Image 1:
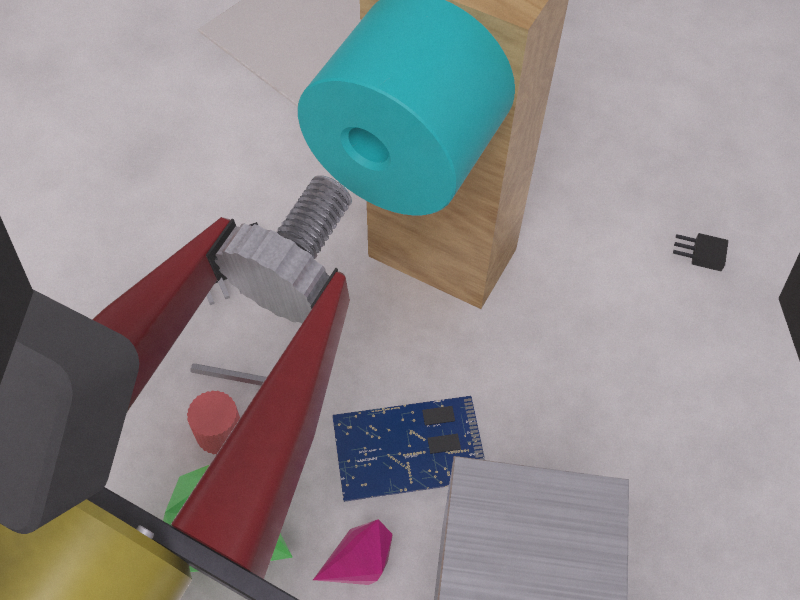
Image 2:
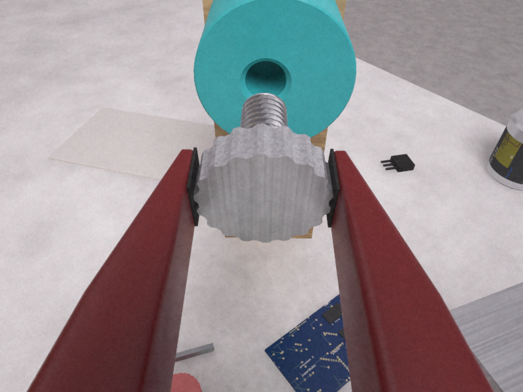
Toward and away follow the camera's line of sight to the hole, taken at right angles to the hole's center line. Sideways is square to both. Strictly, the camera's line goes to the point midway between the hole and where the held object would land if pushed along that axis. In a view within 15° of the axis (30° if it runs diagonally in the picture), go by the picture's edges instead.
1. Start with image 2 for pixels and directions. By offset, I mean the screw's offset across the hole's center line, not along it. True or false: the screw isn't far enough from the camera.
True

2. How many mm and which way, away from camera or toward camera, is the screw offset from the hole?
0.7 mm toward the camera.

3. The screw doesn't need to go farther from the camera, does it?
Yes, it does.

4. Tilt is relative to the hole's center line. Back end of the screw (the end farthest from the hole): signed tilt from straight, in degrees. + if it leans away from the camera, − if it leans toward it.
5°

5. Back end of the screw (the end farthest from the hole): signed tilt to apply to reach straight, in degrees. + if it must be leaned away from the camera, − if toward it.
-5°

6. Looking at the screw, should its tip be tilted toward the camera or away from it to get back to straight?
away
